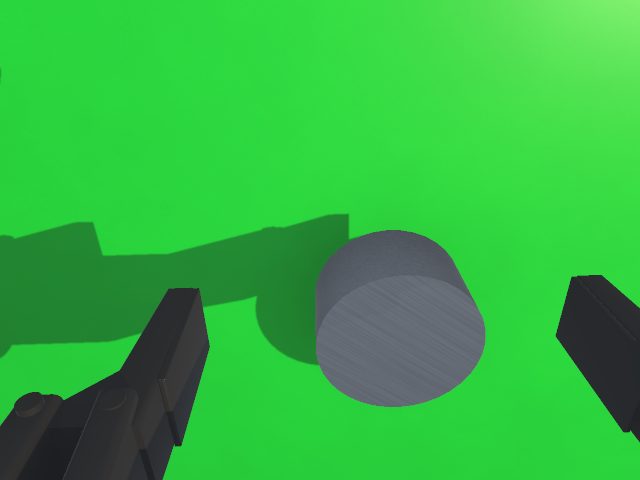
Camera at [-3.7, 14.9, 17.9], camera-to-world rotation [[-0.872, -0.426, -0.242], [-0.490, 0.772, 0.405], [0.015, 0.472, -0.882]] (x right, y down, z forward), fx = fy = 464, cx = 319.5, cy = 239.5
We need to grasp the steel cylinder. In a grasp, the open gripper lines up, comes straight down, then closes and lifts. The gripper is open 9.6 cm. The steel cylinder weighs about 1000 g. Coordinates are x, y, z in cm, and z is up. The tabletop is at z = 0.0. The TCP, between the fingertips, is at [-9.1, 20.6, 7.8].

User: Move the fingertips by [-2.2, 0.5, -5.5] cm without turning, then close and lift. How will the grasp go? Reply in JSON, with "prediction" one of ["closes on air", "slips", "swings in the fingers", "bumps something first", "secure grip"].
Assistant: {"prediction": "slips"}
